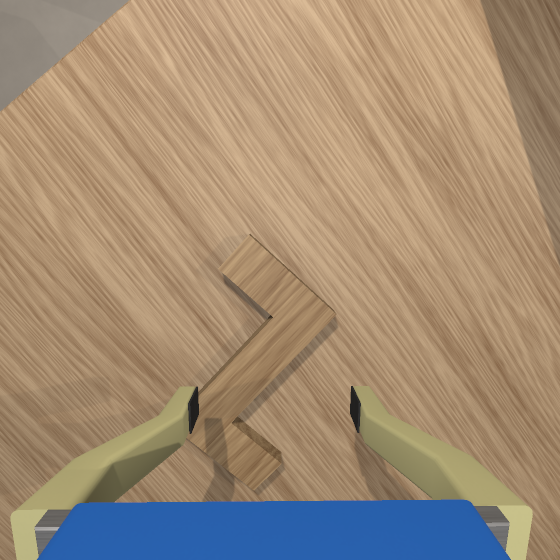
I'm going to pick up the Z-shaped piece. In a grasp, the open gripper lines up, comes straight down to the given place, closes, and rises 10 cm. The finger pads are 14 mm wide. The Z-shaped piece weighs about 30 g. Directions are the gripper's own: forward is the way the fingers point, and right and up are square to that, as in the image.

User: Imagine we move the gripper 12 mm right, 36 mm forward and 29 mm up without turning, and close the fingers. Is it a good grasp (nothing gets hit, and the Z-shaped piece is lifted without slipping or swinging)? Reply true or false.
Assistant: true
